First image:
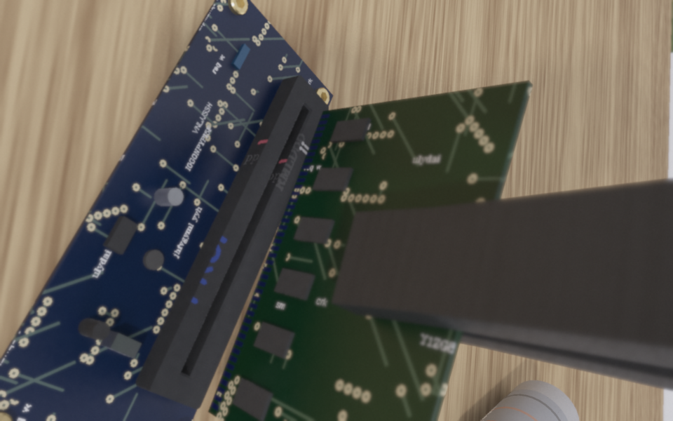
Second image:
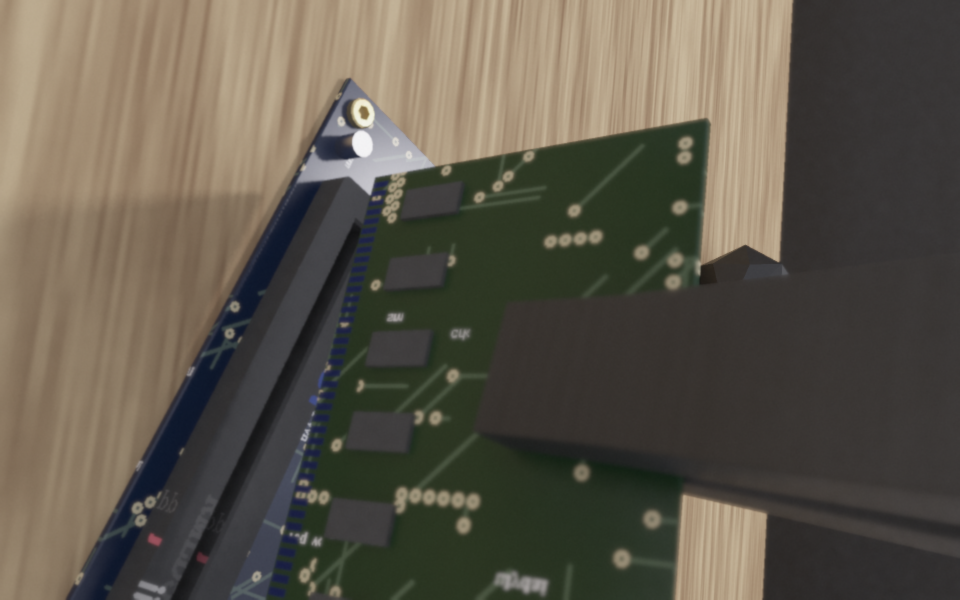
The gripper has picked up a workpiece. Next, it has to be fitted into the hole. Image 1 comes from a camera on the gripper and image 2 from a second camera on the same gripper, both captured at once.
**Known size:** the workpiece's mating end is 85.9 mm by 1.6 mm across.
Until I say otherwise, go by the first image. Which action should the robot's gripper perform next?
Tilt the workpiece's tail end 3 deg up in the image and 8 deg farther from the camera, pivoting on its leading end. Twist it 8 deg clockwise, as seen from its tail end. Move the workpiece 6.9 mm up in the image and 3.3 mm farther from the camera. Then push it straight in.
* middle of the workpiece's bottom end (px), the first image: (271,252)
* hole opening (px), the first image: (253,226)
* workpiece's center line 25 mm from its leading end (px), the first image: (331,262)
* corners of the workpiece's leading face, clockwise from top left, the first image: (320,117), (324,120), (215,404), (210,403)
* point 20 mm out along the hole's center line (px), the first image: (303,227)
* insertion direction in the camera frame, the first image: [-0.75, 0.01, 0.66]
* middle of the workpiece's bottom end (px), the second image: (322,391)
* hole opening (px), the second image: (265,425)
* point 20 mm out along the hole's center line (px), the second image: (336,437)
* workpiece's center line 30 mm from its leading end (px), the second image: (465,392)
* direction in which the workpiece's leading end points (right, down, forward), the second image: [-0.84, 0.06, 0.54]
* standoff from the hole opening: 11.5 mm
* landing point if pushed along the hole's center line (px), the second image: (283,386)
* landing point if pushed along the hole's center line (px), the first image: (243,250)
